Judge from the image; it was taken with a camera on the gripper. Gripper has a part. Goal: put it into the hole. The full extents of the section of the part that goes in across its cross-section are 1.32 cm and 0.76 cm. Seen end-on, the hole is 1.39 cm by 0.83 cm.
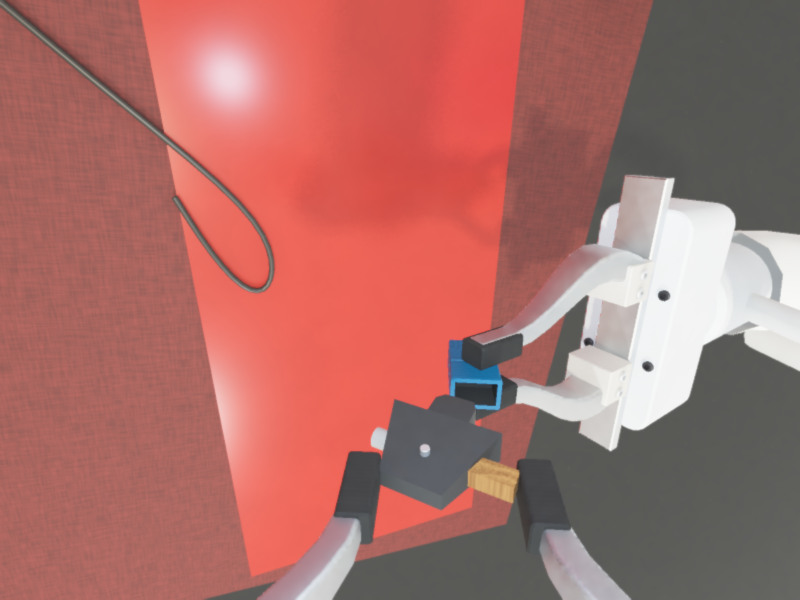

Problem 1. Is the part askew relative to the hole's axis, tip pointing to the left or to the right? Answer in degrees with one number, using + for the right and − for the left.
25
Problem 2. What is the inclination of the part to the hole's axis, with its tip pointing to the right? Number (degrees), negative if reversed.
25
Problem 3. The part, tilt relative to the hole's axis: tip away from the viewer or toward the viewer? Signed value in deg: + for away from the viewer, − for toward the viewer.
-6
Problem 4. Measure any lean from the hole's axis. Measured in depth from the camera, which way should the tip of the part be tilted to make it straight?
Away from the camera
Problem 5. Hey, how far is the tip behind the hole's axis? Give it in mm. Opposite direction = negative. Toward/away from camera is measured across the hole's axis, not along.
-1.1
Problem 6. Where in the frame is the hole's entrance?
(475, 394)
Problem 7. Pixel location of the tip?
(459, 404)
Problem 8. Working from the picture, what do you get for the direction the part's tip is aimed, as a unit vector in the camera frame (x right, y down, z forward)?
[0.47, -0.45, 0.76]
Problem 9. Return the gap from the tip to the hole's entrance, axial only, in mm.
7.0
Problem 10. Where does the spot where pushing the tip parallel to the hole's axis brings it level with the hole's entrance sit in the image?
(458, 393)
